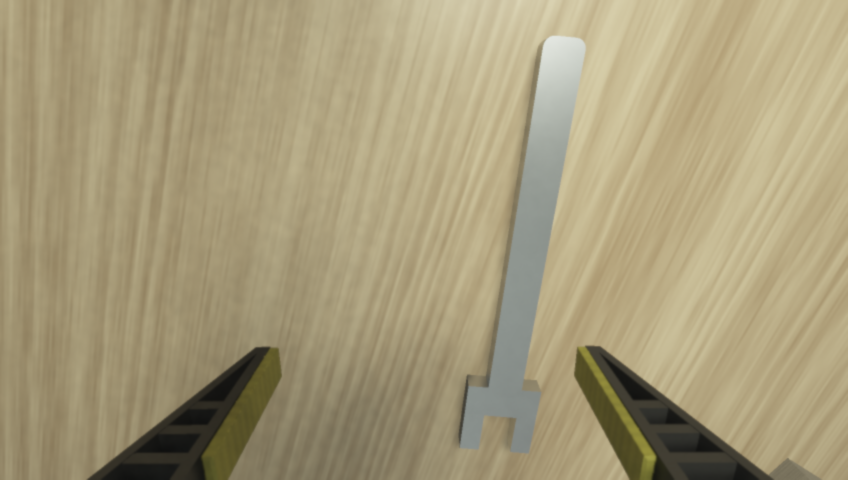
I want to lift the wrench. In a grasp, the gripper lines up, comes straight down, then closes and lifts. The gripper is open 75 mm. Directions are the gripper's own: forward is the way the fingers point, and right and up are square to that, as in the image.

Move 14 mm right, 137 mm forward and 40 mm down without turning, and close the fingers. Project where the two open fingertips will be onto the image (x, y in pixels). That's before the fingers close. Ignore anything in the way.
[386, 287] and [516, 287]

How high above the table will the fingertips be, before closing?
4 mm

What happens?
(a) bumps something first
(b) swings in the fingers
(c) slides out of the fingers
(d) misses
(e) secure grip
a
